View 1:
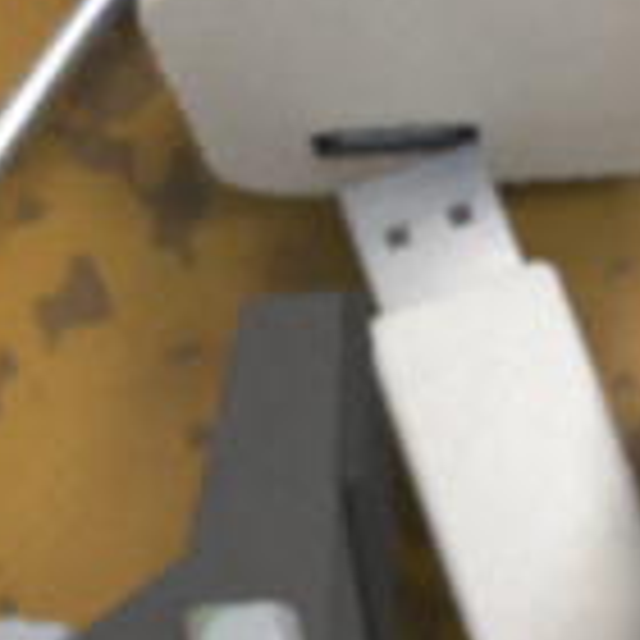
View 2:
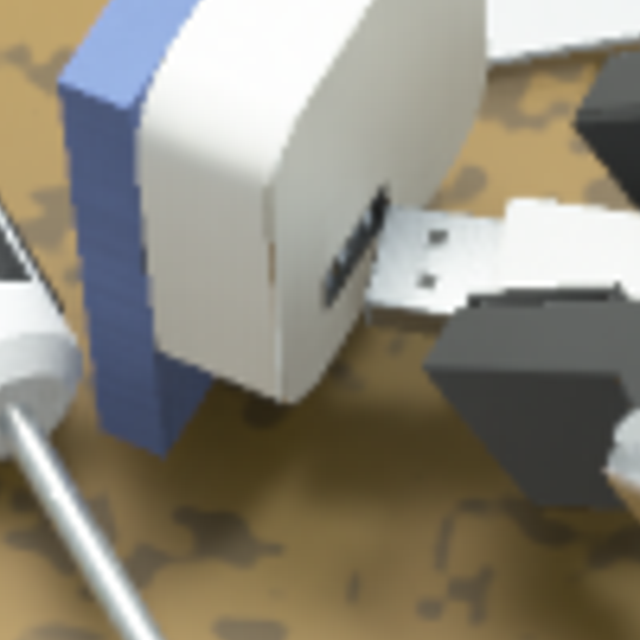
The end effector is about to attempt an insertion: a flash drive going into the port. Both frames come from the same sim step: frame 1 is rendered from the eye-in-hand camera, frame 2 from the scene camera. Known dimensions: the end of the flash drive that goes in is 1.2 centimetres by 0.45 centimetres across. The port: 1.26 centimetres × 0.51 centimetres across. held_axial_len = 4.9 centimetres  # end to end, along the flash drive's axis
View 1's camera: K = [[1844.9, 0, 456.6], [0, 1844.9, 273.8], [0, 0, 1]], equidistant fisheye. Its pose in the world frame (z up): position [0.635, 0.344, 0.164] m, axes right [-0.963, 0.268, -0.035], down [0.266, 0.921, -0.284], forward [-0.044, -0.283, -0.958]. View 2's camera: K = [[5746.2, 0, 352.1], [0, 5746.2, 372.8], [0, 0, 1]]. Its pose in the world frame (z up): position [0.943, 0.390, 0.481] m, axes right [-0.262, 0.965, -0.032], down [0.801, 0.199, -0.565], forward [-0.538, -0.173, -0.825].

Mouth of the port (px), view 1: (395, 141)
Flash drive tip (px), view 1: (408, 173)
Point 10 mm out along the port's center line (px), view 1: (401, 259)
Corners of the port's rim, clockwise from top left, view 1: (315, 135), (472, 124), (474, 146), (321, 157)
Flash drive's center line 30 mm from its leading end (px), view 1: (534, 514)
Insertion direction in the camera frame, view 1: [-0.06, -0.96, 0.29]
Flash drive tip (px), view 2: (376, 265)
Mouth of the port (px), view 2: (356, 246)
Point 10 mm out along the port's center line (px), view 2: (447, 282)
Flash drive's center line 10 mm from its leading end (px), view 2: (476, 279)
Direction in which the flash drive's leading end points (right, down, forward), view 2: [-0.98, -0.14, 0.14]
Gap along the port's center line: 2 mm
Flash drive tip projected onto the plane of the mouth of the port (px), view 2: (360, 258)
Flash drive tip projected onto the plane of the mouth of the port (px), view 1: (407, 153)
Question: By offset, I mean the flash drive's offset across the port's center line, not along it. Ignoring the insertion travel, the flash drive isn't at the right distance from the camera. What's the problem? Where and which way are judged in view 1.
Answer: It's too far from the camera.
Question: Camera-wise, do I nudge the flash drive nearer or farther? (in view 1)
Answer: nearer
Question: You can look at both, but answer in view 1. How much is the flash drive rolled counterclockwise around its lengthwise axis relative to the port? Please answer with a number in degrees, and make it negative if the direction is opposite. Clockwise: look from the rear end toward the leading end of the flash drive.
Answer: 1
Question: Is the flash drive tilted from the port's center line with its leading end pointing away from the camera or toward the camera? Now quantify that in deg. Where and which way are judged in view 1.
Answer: Away, 1°
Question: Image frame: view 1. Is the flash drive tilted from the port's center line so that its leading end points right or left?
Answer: Left
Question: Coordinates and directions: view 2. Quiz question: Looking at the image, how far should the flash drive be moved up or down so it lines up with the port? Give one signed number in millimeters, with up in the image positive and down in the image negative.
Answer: +1 mm
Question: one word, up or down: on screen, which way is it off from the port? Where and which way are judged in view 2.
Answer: down
